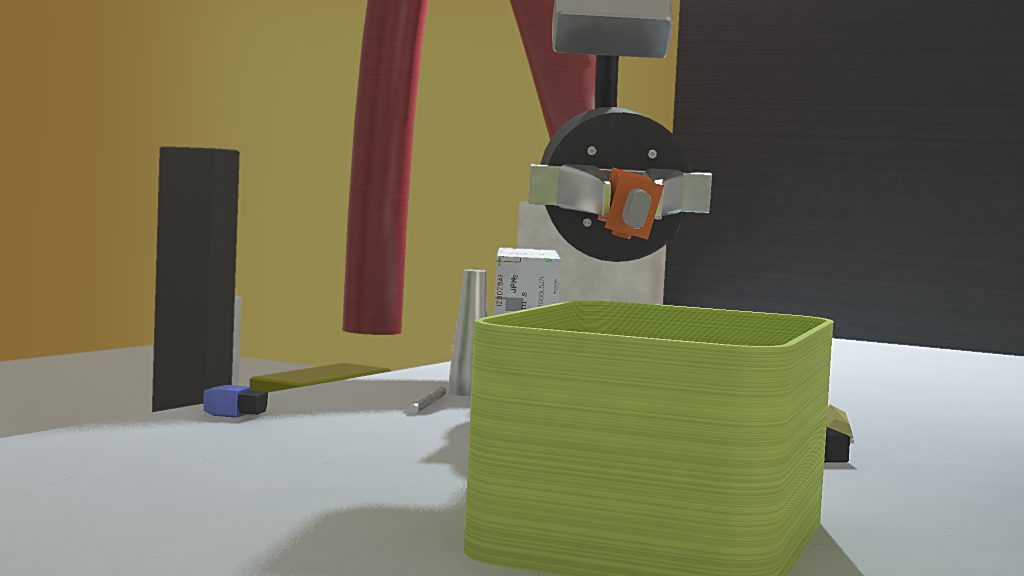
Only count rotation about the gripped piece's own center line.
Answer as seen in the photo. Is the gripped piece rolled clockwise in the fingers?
yes
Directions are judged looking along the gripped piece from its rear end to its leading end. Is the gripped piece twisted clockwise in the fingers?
no
